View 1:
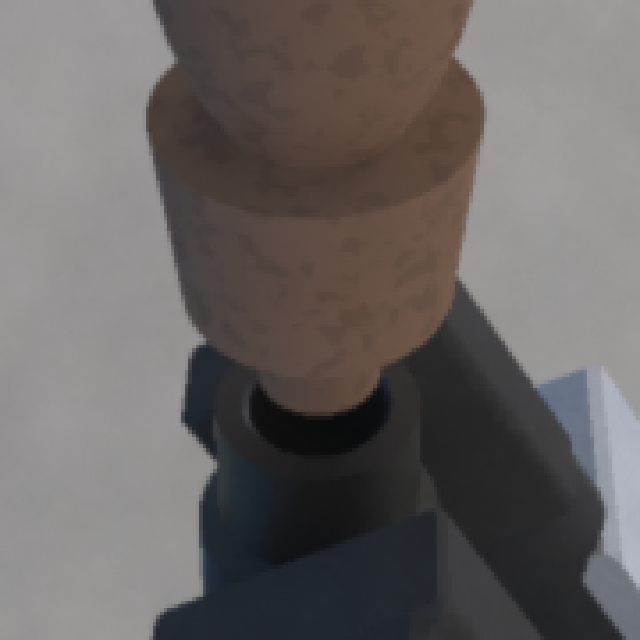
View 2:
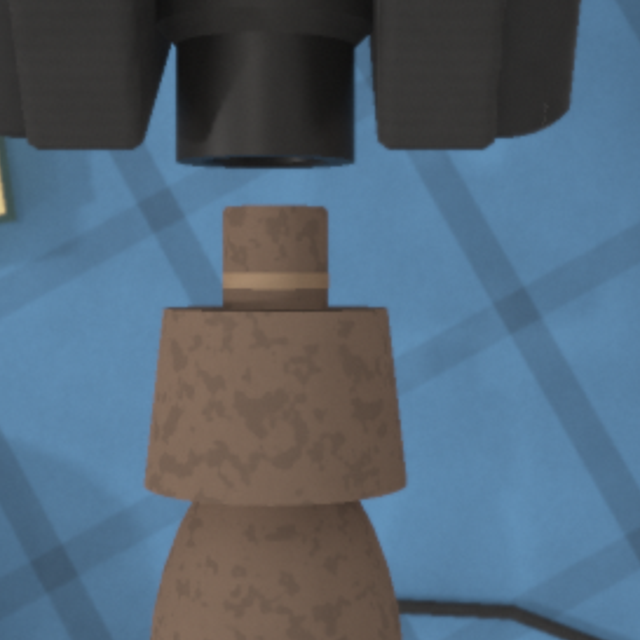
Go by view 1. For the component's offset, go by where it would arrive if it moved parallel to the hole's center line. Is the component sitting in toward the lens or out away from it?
in

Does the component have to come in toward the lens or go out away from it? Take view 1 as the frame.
out

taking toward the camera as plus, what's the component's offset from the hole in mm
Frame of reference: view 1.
+1 mm
